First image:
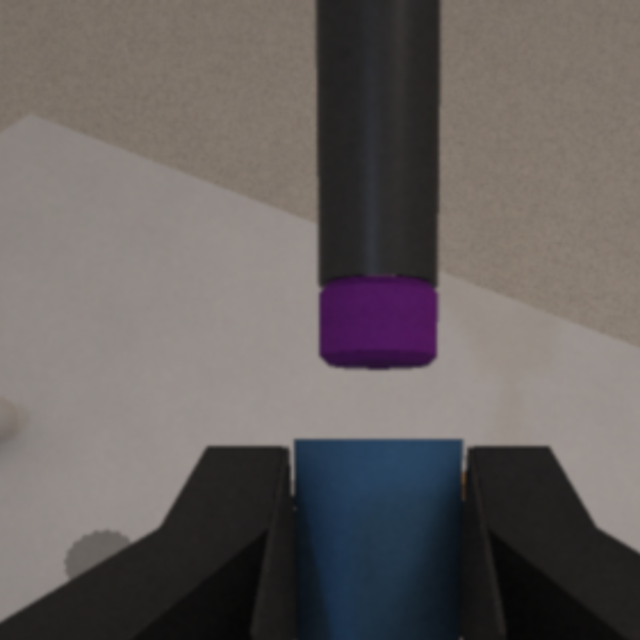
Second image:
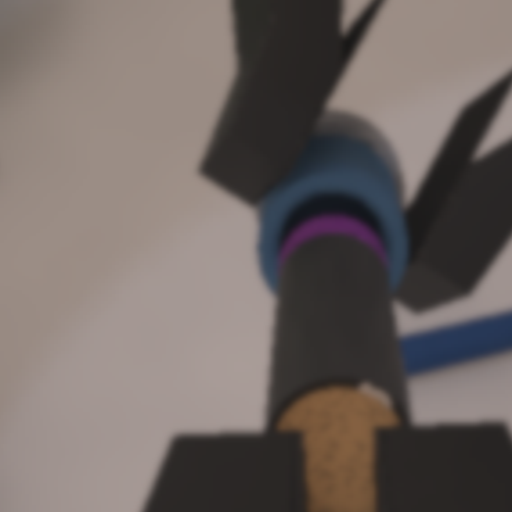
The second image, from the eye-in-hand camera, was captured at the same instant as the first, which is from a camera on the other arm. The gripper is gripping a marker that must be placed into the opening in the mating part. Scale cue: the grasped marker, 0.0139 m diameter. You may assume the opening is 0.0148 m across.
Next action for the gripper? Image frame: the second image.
It's lined up and straight, so slide it straight in.
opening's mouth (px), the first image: (378, 438)
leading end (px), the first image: (378, 365)
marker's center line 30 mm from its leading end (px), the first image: (378, 90)
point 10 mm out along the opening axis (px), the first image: (378, 352)
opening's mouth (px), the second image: (332, 250)
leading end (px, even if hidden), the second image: (332, 268)
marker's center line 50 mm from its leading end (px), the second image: (338, 418)
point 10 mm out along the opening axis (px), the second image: (332, 272)
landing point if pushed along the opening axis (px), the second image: (332, 250)
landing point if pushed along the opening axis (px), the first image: (378, 438)
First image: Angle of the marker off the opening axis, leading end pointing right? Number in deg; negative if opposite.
0.0
